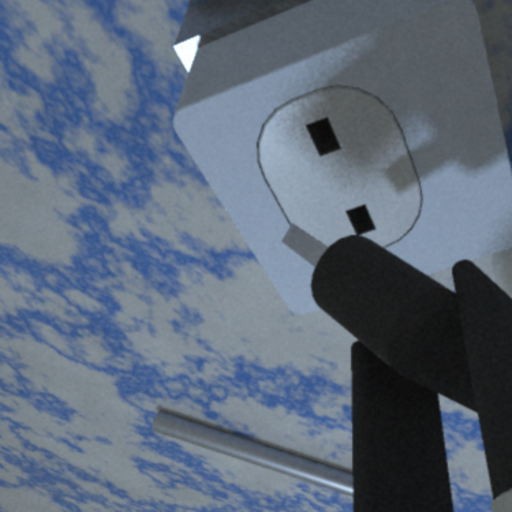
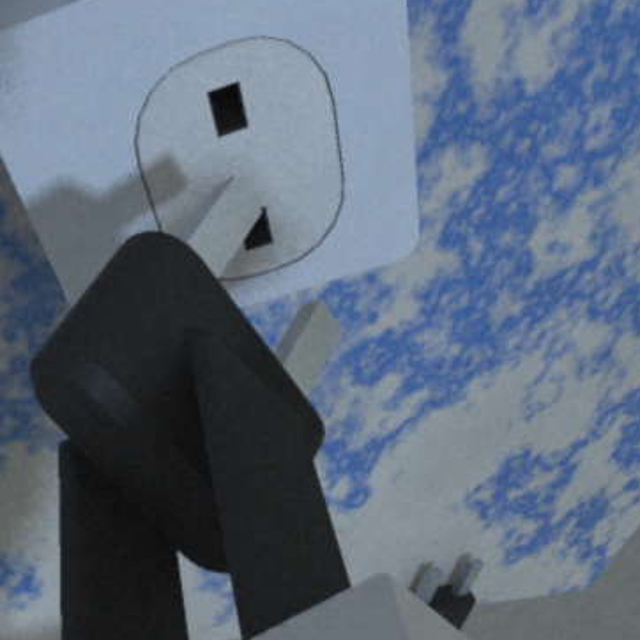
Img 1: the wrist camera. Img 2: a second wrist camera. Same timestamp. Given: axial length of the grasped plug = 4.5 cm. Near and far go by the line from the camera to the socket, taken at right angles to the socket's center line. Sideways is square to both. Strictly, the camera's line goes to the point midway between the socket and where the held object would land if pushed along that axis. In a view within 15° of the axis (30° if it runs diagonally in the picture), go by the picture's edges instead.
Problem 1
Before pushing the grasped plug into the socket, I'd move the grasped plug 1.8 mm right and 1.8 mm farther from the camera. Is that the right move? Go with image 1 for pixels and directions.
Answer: Not yet. That move goes the wrong way. Swing the grasped plug's rear end 30 degrees left and 12 degrees farther from the camera, pivoting on its tip. Twist it 25 degrees clockwise, as seen from its rear end. Shift the grasped plug 1.8 mm right and 1.8 mm closer to the camera. Then guide it straight in.
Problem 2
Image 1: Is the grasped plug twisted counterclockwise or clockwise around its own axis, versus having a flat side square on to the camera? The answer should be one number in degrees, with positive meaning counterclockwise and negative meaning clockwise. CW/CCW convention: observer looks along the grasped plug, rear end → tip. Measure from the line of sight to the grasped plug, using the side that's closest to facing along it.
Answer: +3
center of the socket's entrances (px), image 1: (343, 181)
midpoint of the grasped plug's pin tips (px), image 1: (337, 264)
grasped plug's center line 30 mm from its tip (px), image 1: (426, 328)
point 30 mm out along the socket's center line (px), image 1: (346, 259)
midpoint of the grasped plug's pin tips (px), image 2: (283, 258)
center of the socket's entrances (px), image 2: (242, 173)
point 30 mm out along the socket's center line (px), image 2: (270, 272)
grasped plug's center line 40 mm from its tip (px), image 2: (160, 456)
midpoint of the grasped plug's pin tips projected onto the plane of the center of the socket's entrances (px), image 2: (254, 163)
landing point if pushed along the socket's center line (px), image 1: (335, 188)
